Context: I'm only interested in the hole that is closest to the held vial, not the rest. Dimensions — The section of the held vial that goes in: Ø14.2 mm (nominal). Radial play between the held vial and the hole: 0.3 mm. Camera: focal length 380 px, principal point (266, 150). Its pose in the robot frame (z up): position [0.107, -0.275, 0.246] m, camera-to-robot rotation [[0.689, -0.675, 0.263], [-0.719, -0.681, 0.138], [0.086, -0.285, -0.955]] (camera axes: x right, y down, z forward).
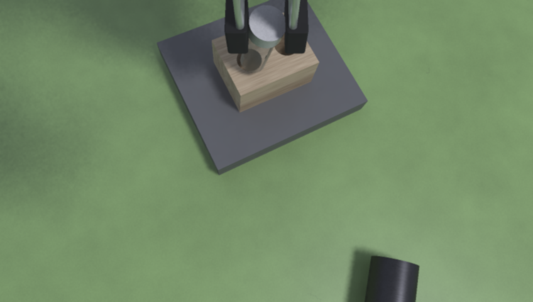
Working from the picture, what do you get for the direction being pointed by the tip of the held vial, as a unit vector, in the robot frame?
[0.04, 0.17, -0.98]
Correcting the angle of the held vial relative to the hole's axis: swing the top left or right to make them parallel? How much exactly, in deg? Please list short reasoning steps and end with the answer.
Tip at (252, 61)
30 mm back along its center line: (261, 38)
If it were straight, that would be at (255, 30)
The difference has a component of 6.6 px right
At about 2.05 px/mm, that's 6.6 / 2.05 = 3.2 mm
Its top leans asin(3.2 / 30) = 6° that way, so its tip points left
Answer: left, 6 degrees
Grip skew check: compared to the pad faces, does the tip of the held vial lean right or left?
left
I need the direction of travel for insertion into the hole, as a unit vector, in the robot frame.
[0.00, 0.00, -1.00]
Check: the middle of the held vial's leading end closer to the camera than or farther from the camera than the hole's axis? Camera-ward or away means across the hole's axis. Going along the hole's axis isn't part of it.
closer
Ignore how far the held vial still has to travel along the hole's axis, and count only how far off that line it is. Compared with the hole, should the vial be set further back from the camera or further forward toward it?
Further back
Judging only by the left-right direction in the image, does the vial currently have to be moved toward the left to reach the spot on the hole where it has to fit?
Yes
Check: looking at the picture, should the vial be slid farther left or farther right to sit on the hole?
Farther left
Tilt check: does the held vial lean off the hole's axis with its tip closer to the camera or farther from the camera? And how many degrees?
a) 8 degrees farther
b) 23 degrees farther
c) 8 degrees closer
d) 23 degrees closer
a
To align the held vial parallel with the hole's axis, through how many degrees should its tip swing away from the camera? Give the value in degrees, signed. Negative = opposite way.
-8
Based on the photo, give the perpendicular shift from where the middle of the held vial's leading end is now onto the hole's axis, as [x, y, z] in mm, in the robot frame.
[2.3, 4.6, 0.0]
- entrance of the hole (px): (249, 59)
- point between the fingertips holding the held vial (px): (266, 33)
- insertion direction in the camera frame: [-0.09, 0.28, 0.95]
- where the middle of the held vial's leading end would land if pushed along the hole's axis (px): (252, 67)
